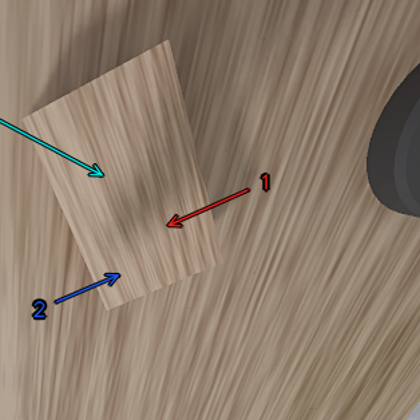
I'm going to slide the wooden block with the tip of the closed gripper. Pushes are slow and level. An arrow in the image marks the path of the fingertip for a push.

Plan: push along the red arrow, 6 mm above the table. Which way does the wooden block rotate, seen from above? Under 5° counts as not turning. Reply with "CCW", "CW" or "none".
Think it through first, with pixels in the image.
The push goes from (248, 190) to (168, 225).
In the image, it goes mostly left.
The center of mass is at (124, 191). Projected to the push's height, it's at (120, 188).
The push's line passes below the center of mass.
Pushing left, below the center of mass, turns it clockwise.
Answer: CW
